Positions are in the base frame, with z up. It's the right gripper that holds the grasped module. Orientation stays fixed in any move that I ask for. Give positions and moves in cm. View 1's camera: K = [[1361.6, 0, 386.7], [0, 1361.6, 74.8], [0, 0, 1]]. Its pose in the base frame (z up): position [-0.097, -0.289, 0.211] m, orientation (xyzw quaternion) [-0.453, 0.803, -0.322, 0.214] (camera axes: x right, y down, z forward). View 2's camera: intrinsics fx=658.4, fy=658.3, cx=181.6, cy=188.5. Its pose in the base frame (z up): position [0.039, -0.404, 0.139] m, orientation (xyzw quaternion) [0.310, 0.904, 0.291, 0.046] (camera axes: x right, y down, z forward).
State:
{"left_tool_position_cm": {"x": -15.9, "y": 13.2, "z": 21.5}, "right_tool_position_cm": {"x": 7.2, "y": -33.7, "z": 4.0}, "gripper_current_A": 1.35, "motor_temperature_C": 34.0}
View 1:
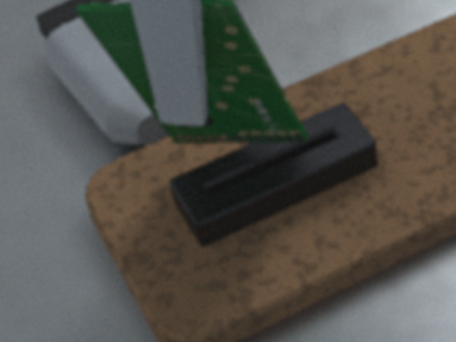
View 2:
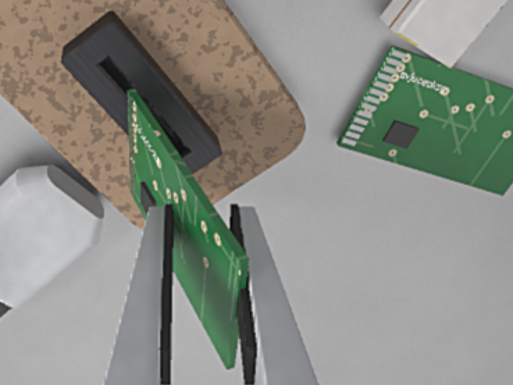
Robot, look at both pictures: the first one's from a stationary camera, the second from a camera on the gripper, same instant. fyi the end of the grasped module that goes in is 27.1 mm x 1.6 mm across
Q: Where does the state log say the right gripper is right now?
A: {"x": 7.2, "y": -33.7, "z": 4.0}

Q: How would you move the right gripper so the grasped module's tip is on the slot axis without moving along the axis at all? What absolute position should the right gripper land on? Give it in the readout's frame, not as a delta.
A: {"x": 6.5, "y": -34.1, "z": 4.0}

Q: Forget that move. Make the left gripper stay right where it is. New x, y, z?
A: {"x": -15.9, "y": 13.2, "z": 21.5}
